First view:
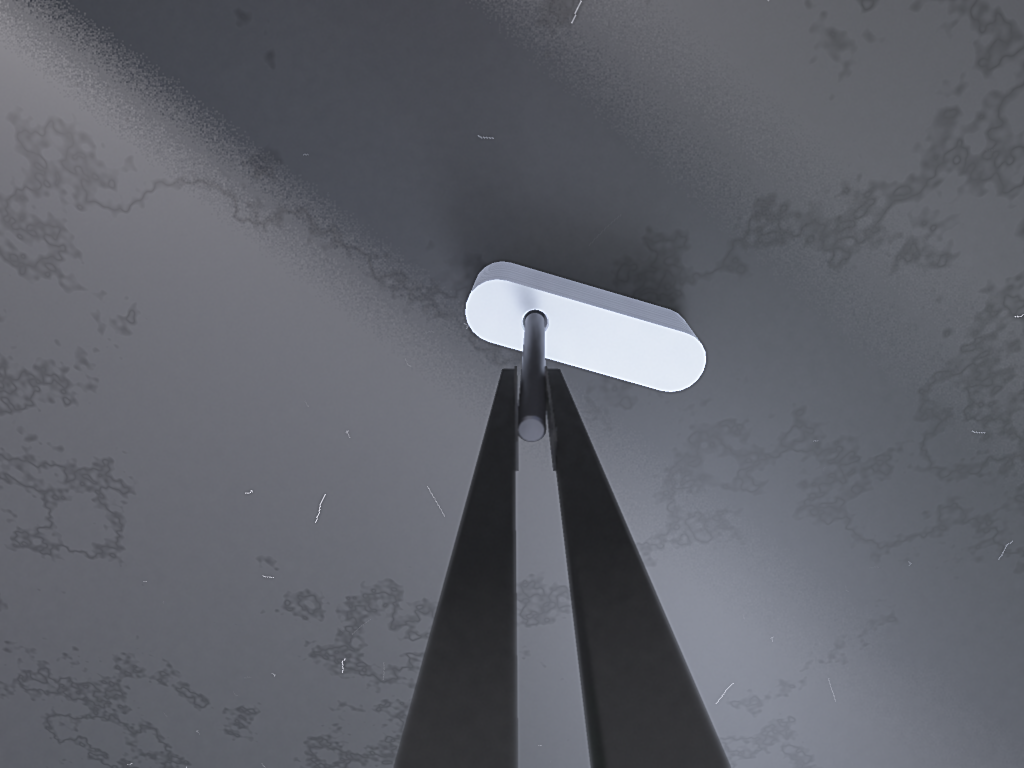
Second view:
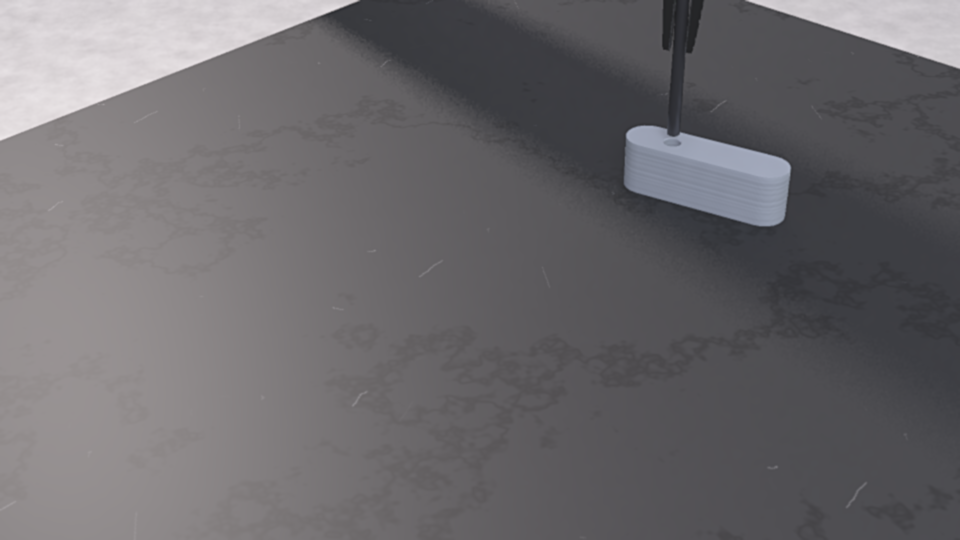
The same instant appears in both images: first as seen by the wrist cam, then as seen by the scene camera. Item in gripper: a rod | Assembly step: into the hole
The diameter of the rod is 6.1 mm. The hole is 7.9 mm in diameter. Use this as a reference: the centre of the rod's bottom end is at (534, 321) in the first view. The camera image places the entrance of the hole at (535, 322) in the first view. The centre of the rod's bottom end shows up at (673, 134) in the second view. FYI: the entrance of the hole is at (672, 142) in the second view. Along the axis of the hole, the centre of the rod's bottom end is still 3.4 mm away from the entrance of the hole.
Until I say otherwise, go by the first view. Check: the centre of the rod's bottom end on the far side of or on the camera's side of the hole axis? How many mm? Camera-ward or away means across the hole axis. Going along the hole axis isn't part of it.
Camera's side, 1.2 mm
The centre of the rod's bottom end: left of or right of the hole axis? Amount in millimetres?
Left, 0.1 mm
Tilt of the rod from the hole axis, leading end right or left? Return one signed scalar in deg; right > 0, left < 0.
0
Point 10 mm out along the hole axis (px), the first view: (534, 332)
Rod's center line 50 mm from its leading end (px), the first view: (532, 389)
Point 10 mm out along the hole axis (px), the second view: (673, 122)
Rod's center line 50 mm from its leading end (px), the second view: (680, 34)
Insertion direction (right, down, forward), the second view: [0.01, 0.84, 0.55]
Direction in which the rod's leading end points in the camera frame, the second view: [0.01, 0.84, 0.55]
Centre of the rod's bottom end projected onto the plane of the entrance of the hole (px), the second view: (672, 140)
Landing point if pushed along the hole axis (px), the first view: (534, 318)
